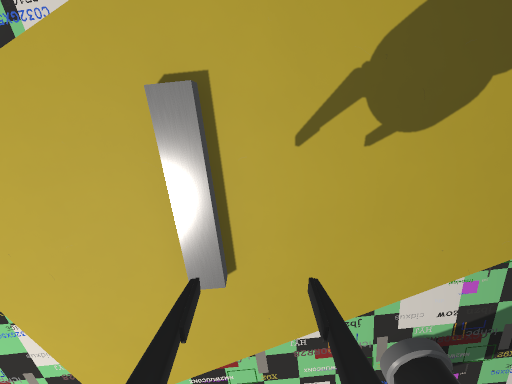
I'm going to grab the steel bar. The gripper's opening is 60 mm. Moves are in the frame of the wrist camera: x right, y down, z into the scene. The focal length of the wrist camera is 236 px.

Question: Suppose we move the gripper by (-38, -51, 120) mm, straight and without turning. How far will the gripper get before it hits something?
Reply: About 117 mm
